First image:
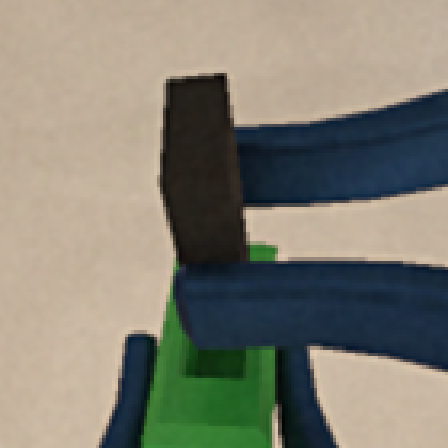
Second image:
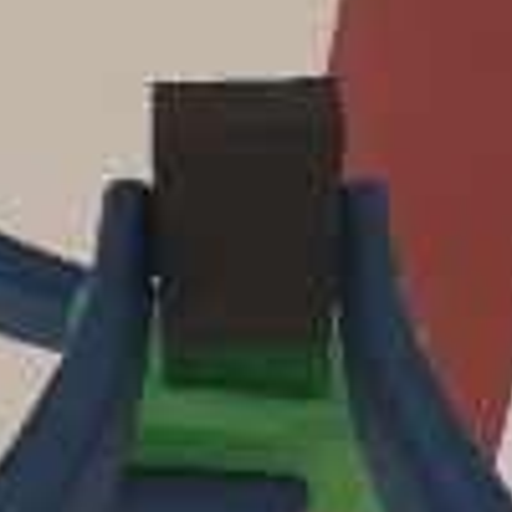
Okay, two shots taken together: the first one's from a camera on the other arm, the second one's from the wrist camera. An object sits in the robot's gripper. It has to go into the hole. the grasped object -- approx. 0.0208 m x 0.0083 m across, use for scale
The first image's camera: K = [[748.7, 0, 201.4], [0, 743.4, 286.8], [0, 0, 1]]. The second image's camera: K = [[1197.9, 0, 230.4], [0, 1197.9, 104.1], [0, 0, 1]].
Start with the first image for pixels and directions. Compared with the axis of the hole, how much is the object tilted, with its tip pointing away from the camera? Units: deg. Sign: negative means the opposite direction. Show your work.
Tip at (224, 294)
30 mm back along its center line: (199, 151)
If it were straight, that would be at (222, 129)
The difference has a component of 18.2 px toward the camera
At about 3.91 px/mm, that's 18.2 / 3.91 = 4.7 mm
Its back end leans asin(4.7 / 30) = 9° that way, so its tip points away from the camera
Answer: +9

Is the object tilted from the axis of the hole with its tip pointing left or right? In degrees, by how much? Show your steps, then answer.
Tip at (224, 294)
30 mm back along its center line: (199, 151)
If it were straight, that would be at (222, 129)
The difference has a component of 23.0 px left
At about 7.58 px/mm, that's 23.0 / 7.58 = 3.0 mm
Its back end leans asin(3.0 / 30) = 6° that way, so its tip points right
Answer: Right, 6°

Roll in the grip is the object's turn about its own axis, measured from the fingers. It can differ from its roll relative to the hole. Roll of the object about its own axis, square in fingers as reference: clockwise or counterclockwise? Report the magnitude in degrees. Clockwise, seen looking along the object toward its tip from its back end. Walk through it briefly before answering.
Across its tip, its midline runs from (199, 296) to (250, 292)
Square in the fingers, that would run from (199, 294) to (250, 293)
So it's rolled about 4° counterclockwise
Answer: Counterclockwise, 4°

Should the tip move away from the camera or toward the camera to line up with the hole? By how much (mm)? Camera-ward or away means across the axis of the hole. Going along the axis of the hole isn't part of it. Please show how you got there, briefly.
The first image: tip at (224, 294), hole at (218, 325)
The second image: tip at (245, 321), hole at (248, 358)
Let g be the gap along the axis, d the offset away from the first image's camera, and s the offset to the right in the first image
s ≈ 1.1 mm
In the first image it looks 5.0 mm out along the axis: 0.71 g + 0.7 d = 5.0
In the second image it looks -1.7 mm across the axis (right is positive): 0.96 d + 0.29 s = -1.7
Solving: g = 9.1 mm, d = -2.1 mm
Answer: Away, 2.1 mm

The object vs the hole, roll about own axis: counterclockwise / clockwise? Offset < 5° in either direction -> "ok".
ok

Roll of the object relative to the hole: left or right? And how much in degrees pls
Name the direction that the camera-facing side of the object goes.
Right, 4°
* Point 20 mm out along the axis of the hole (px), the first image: (216, 233)
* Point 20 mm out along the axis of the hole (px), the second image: (276, 260)
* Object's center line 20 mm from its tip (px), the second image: (245, 202)
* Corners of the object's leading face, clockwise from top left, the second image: (162, 301), (323, 294), (331, 343), (162, 350)
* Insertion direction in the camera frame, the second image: [-0.16, 0.73, 0.66]
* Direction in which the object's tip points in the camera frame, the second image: [0.00, 0.80, 0.60]
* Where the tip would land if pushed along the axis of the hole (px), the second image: (233, 364)
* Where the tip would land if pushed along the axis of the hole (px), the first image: (225, 334)

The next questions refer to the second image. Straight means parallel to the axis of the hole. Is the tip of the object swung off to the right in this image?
Yes.
